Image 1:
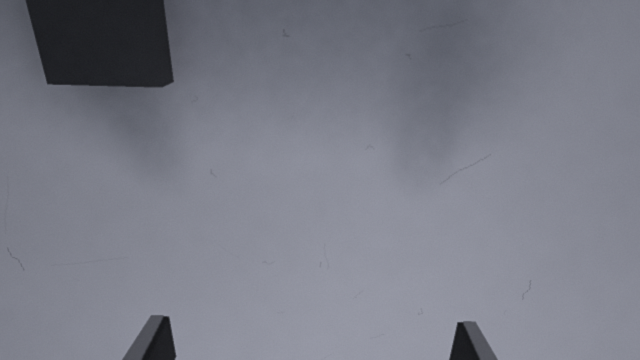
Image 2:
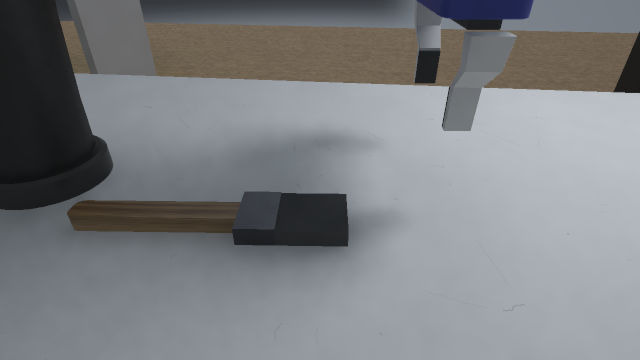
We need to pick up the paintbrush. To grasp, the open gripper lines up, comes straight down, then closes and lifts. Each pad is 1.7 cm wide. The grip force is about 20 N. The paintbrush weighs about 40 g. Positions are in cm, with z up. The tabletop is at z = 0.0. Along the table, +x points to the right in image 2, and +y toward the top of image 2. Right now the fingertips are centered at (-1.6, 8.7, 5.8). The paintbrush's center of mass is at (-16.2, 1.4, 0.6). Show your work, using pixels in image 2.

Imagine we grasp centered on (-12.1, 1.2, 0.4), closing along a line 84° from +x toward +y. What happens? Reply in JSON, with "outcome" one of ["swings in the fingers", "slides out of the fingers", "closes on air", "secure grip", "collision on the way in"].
Open fingertips: (282, 270) and (304, 184)
Their height above the table: 0.4 cm
Way in: clear.
The fingers overlap it by 0.8 cm from their tips.
Width at the pads: 4.1 cm
Once gripped, the pads press on it about 5° from head-on.
Weight: about 40 g
Center of mass: (234, 217), 4.1 cm horizontally from the middle of where it's gripped
The pads can hold that.
Answer: {"outcome": "secure grip"}
